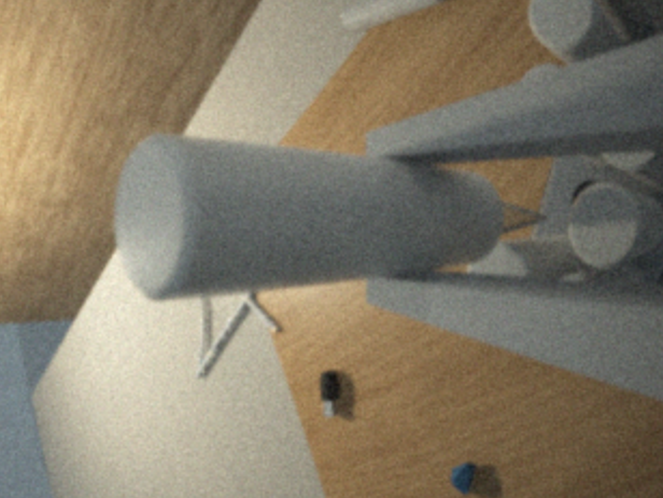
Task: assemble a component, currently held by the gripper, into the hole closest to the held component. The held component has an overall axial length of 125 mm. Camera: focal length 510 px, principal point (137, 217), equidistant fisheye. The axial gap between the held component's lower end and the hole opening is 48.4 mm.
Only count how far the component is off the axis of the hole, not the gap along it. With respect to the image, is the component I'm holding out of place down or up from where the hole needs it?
down
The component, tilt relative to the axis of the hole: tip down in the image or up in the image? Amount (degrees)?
0.1 degrees up
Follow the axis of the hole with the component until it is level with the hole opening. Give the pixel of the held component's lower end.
(581, 217)
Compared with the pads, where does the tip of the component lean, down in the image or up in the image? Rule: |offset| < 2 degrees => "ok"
ok
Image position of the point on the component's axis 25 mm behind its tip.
(512, 217)
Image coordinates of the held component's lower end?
(542, 217)
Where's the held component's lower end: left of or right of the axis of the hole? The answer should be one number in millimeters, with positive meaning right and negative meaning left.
-3.2
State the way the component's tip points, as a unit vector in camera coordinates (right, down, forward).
[0.90, 0.00, 0.43]
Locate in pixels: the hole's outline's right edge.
(607, 200)
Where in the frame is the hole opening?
(589, 200)
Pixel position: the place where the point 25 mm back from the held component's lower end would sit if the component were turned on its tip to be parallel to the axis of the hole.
(512, 217)
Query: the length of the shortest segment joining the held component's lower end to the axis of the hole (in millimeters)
6.8
